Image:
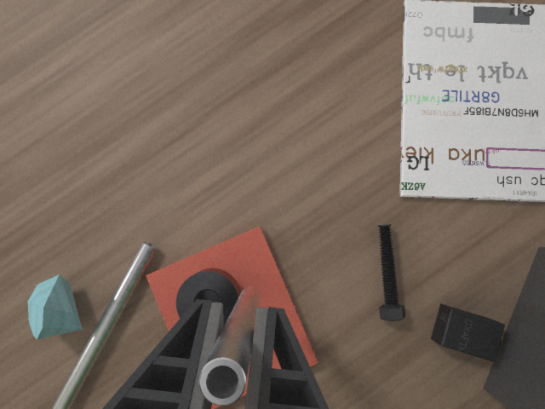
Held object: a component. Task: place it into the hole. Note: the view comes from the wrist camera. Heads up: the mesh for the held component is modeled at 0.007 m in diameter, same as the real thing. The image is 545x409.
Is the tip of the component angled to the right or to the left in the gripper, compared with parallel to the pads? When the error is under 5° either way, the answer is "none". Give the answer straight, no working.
none

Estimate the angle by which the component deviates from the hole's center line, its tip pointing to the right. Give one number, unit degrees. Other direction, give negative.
0.0

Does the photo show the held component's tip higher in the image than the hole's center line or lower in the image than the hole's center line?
Higher

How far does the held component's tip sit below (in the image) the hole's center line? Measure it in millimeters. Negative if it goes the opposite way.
-5.5

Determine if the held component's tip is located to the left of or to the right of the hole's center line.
Right

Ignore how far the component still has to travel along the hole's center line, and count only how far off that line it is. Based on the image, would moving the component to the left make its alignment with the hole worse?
No

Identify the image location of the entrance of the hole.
(207, 302)

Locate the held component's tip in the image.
(250, 296)

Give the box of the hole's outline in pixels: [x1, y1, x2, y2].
[194, 290, 219, 315]

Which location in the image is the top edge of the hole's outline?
(207, 290)

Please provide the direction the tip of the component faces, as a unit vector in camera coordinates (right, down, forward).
[0.00, 0.06, 1.00]

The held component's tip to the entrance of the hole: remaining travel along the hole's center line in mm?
Unclear from nearly end-on: about 17 to 34 mm. A side view would settle it.

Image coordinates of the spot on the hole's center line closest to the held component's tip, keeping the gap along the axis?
(197, 313)

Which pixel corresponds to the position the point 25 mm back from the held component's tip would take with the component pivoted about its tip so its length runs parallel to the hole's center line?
(245, 311)

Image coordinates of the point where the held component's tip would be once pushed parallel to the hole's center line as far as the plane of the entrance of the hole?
(253, 288)
